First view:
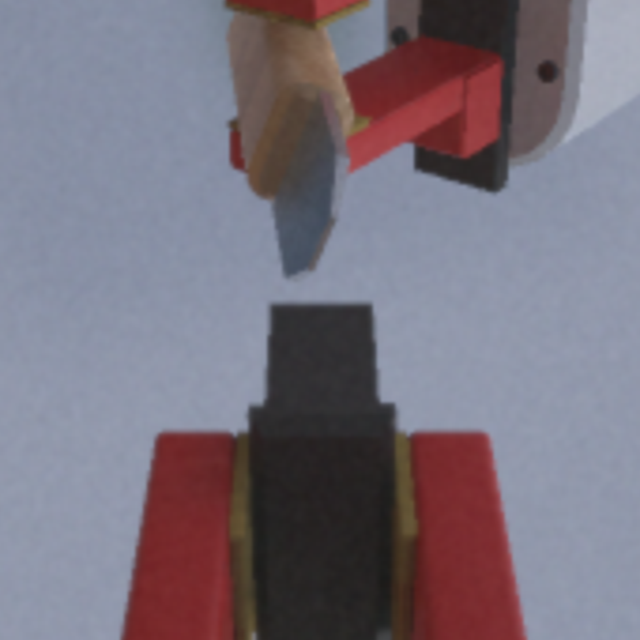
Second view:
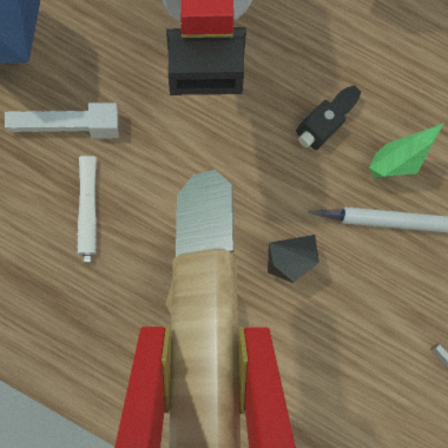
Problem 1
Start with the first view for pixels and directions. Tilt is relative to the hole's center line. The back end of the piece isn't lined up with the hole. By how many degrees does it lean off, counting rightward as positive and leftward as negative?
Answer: -6°
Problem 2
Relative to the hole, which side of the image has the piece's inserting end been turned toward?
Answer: Right
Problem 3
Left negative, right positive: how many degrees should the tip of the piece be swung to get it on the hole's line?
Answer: -6°
